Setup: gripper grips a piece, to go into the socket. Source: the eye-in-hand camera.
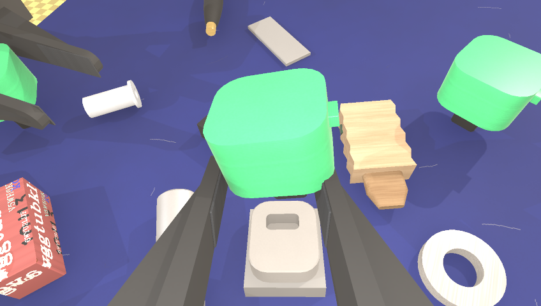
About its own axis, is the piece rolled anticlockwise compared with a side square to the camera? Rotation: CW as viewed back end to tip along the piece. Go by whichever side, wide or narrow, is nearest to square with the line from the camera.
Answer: No
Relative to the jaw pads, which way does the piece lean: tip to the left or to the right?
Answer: Right
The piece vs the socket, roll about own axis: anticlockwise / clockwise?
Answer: Clockwise
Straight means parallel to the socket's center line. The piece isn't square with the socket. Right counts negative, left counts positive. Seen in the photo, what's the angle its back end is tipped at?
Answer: 10°
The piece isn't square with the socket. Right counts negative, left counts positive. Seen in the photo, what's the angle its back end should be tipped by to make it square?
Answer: -10°
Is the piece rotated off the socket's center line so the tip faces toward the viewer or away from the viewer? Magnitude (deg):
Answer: Toward, 1 degree
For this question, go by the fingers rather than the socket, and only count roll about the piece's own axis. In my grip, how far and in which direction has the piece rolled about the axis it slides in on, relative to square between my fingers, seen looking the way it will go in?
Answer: 5° clockwise
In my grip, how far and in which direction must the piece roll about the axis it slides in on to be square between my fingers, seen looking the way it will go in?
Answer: 5° counterclockwise
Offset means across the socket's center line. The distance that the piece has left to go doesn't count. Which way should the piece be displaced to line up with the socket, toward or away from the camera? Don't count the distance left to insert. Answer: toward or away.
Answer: away
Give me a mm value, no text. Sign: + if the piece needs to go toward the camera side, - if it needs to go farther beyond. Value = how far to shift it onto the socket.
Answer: -2.0
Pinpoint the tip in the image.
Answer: (291, 191)
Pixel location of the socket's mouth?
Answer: (282, 221)
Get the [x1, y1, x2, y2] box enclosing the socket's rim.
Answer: [265, 213, 299, 229]
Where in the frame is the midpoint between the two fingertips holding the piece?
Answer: (270, 164)
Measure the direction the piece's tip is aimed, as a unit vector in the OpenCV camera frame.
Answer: [0.22, 0.70, 0.68]
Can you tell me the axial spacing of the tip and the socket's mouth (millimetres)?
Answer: 24.8 mm
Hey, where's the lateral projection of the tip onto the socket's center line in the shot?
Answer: (280, 188)
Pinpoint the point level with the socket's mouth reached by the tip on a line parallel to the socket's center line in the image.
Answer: (291, 224)
